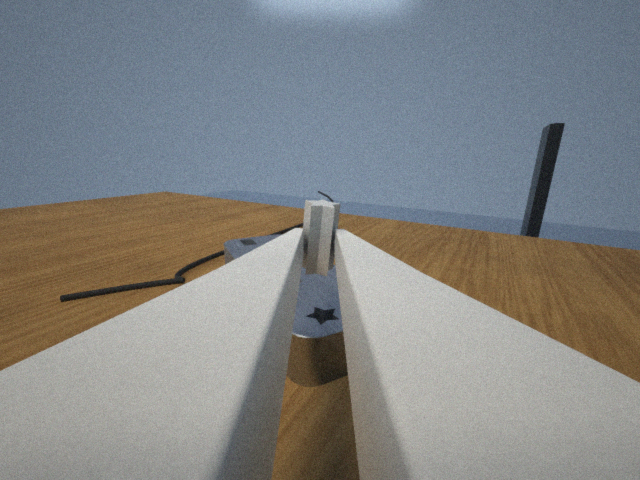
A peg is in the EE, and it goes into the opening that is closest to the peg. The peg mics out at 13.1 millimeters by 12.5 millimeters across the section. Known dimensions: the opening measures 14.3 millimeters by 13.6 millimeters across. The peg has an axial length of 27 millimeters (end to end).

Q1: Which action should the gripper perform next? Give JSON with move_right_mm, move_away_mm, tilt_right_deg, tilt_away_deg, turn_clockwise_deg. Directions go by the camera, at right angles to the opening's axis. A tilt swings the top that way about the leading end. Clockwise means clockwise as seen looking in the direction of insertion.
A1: {"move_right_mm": 3.1, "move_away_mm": -0.1, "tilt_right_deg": -4, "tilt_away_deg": 3, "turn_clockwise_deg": -28}
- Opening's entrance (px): (323, 315)
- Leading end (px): (316, 269)
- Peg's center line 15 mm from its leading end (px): (320, 233)
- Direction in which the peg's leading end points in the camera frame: [-0.09, 0.94, 0.32]
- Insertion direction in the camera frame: [-0.02, 0.96, 0.28]
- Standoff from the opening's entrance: 19.7 mm
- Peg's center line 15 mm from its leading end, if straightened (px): (317, 232)
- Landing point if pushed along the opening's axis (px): (315, 314)
